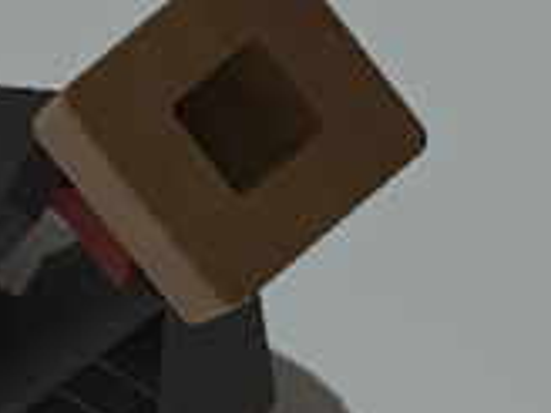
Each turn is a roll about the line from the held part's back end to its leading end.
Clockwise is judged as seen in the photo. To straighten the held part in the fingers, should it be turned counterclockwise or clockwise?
counterclockwise
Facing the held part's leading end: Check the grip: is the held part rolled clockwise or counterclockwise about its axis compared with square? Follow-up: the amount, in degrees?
20 deg clockwise
